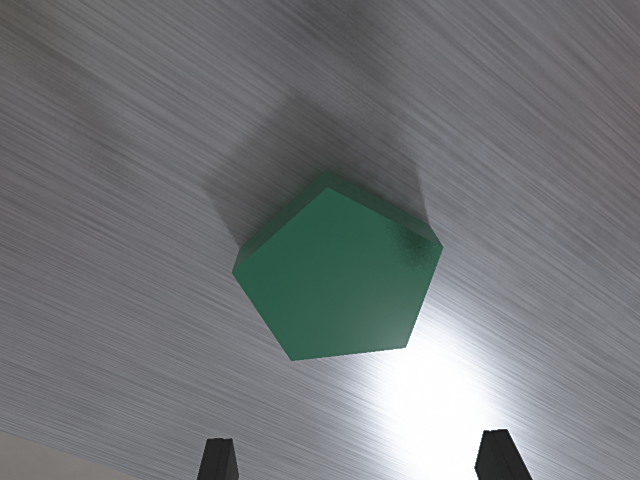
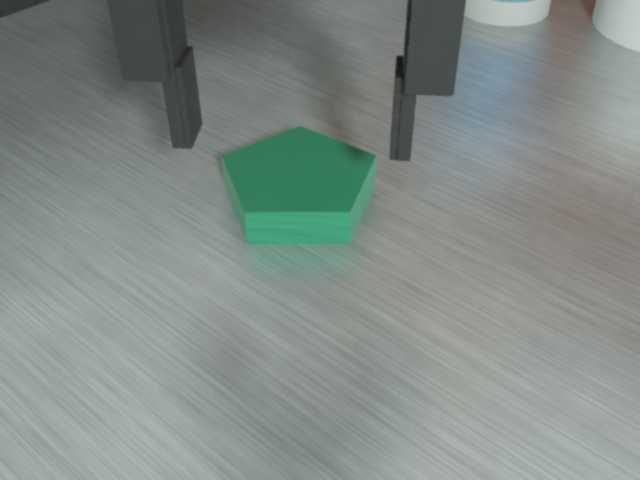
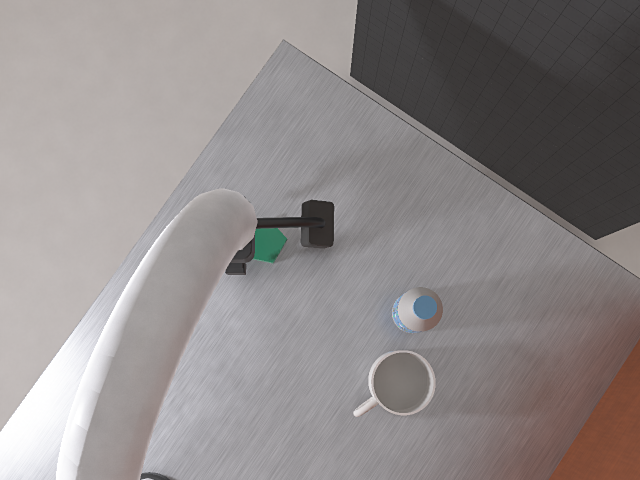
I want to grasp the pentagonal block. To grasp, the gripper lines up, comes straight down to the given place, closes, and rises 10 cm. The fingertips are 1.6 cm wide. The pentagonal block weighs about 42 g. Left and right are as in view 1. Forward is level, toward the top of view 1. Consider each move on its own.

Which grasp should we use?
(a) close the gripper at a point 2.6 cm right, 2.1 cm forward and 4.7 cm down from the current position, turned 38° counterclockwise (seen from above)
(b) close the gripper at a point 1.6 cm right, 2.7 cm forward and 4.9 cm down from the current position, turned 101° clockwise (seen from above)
(b)

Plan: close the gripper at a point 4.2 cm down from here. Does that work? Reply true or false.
true

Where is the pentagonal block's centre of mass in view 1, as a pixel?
(338, 275)

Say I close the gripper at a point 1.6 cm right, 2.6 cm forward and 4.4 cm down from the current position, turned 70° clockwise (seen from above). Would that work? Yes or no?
No

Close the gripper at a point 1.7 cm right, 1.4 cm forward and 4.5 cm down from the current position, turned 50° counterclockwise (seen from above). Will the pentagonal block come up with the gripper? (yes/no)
no

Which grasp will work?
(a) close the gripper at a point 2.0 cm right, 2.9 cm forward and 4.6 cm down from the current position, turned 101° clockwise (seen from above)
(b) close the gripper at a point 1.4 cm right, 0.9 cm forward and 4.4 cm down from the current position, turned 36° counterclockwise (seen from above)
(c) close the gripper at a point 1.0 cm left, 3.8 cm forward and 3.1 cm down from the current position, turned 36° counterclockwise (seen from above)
(a)

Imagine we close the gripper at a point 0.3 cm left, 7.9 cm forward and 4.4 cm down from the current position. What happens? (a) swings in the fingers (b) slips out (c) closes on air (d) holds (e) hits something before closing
c

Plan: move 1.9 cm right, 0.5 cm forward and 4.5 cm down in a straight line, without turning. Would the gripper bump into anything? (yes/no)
yes

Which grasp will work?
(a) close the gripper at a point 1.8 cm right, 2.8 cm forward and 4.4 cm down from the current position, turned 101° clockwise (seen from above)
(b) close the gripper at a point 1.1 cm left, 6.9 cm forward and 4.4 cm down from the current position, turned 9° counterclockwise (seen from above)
(a)
